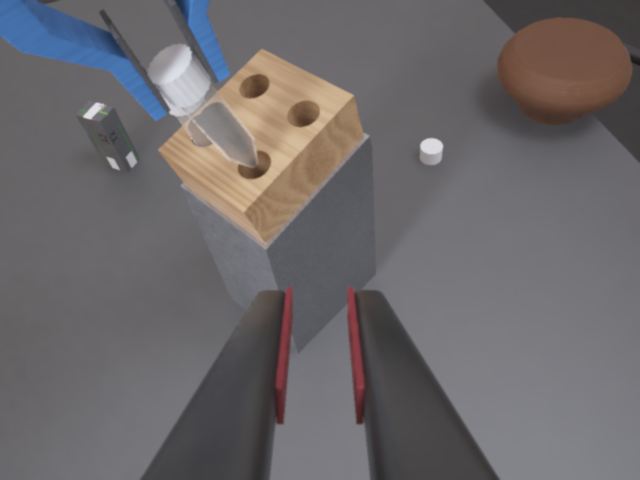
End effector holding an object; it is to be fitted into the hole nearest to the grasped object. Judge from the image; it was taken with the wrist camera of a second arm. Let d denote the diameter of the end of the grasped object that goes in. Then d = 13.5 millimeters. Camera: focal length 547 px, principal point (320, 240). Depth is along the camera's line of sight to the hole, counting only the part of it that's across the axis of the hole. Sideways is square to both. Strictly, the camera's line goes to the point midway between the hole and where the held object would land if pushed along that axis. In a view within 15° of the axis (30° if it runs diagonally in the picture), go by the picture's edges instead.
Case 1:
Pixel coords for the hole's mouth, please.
(254, 164)
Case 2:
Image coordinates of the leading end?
(254, 164)
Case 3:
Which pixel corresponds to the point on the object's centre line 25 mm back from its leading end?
(223, 128)
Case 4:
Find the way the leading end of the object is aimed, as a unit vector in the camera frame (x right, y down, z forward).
[0.36, 0.42, 0.83]
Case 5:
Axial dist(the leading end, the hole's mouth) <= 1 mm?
Yes
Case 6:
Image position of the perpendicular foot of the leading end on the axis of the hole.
(254, 164)
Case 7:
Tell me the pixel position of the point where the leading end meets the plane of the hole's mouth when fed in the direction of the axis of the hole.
(254, 164)
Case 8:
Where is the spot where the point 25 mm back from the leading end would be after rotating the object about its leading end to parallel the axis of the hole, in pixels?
(232, 125)
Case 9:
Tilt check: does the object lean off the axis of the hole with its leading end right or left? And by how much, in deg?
8 degrees right
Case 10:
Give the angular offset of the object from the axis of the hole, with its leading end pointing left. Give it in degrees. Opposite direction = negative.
-8
